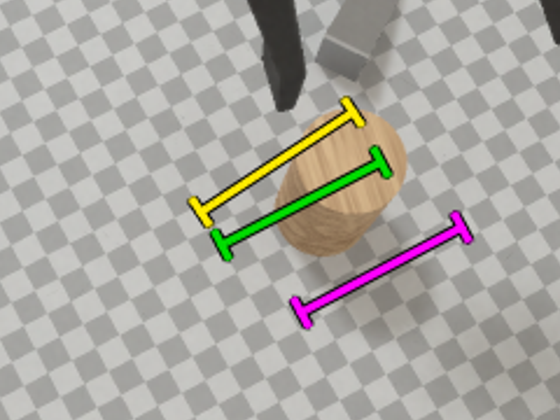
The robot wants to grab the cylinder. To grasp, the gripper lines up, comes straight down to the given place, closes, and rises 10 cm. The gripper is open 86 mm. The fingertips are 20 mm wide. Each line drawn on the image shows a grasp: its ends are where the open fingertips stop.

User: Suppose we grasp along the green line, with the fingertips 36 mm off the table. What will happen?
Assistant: It's held firmly, and lifts cleanly.
